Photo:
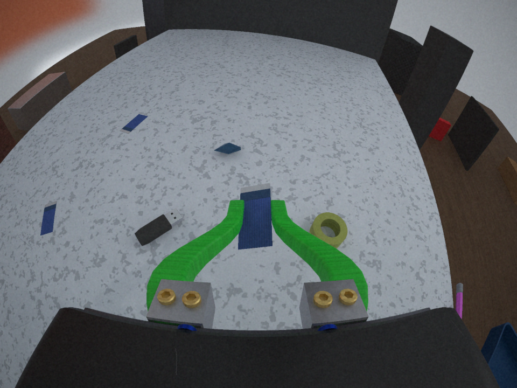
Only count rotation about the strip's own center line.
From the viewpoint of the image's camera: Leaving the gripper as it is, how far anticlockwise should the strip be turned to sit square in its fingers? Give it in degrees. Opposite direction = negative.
-15.2

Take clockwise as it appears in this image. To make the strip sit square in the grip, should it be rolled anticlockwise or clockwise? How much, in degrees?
Clockwise, 15.2°
